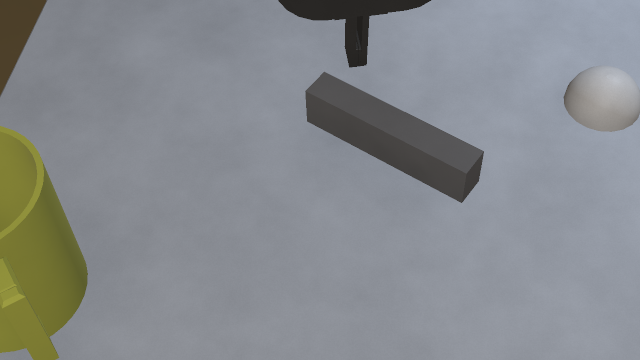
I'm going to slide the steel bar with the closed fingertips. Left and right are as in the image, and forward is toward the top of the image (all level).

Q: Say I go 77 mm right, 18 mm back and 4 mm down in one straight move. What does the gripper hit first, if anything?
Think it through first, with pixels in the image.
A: Path of the gripper's tip: (355, 56) to (468, 76)
Height above the table: 21 mm to 17 mm
Nothing is in the way.
Answer: Nothing
